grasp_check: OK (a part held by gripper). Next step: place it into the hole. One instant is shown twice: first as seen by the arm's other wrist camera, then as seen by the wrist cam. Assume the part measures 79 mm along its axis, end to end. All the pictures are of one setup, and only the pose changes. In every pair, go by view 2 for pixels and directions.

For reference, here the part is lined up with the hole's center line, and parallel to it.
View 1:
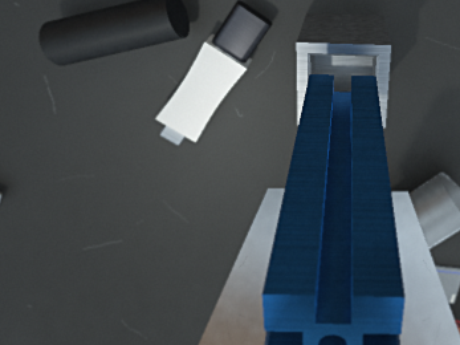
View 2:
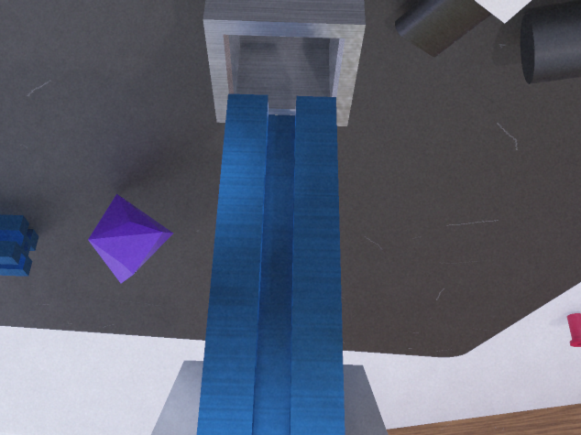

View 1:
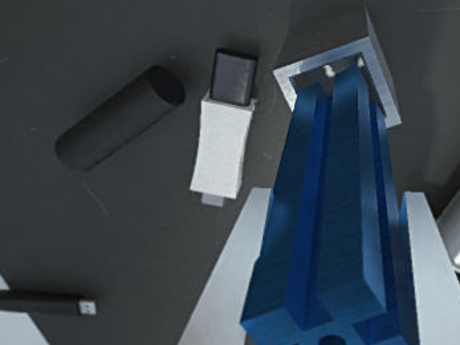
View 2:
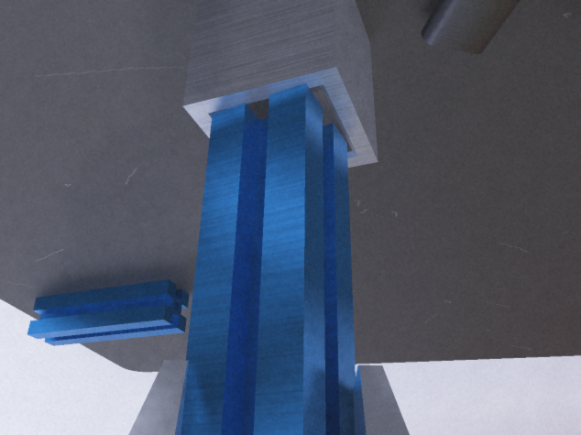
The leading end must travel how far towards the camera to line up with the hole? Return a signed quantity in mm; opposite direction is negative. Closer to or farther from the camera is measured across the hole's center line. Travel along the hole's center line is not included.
-2.4
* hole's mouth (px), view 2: x=286, y=135
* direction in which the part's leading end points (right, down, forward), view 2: [0.02, -0.87, 0.49]

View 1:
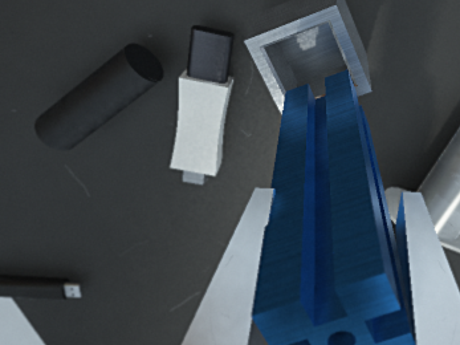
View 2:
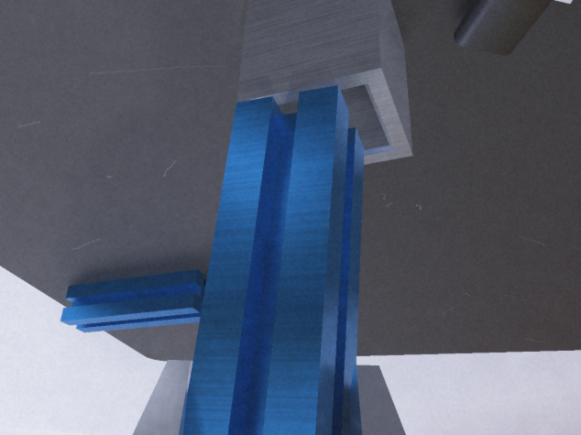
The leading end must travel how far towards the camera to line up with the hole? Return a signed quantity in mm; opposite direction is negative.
-11.1
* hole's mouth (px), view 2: x=329, y=130
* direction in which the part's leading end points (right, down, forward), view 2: [0.09, -0.88, 0.46]

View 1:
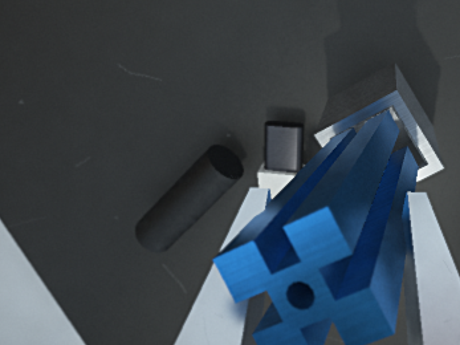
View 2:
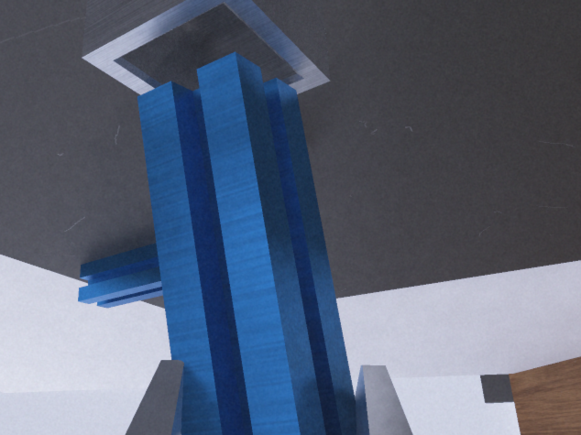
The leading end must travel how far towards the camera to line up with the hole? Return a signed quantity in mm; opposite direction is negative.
+1.5
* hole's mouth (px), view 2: x=212, y=69
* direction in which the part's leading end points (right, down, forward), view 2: [-0.17, -0.96, 0.20]

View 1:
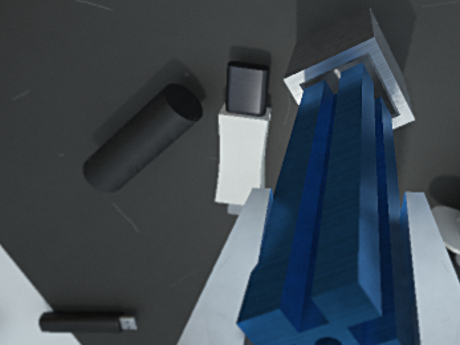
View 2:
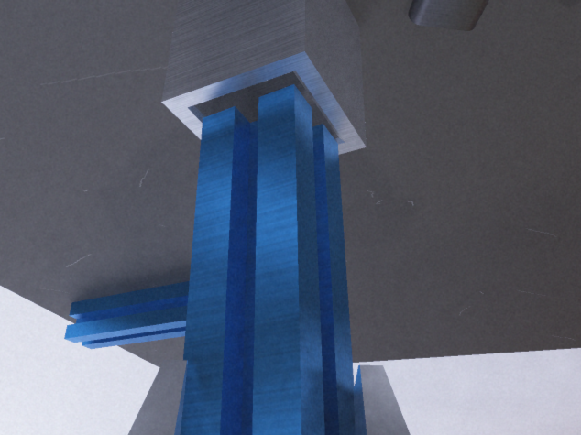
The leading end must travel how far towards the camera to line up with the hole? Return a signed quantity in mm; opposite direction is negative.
-0.2
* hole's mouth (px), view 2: x=268, y=125
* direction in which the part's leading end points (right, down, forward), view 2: [-0.01, -0.87, 0.50]

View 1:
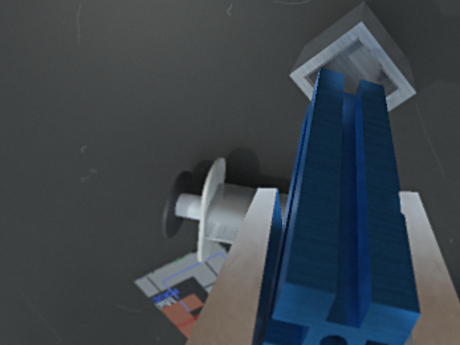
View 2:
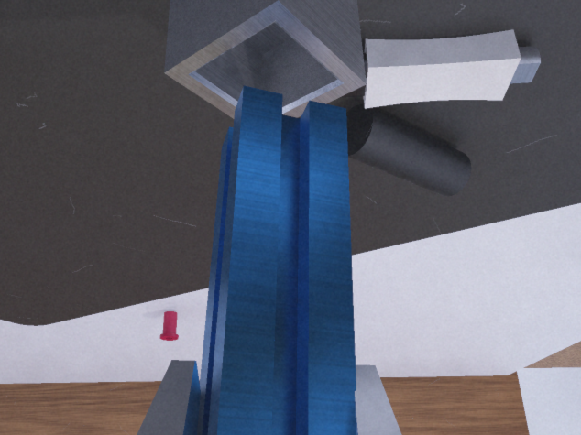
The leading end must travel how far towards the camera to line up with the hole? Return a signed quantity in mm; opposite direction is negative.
-1.6
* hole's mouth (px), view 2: x=267, y=78
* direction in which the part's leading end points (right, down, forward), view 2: [0.02, -0.87, 0.49]
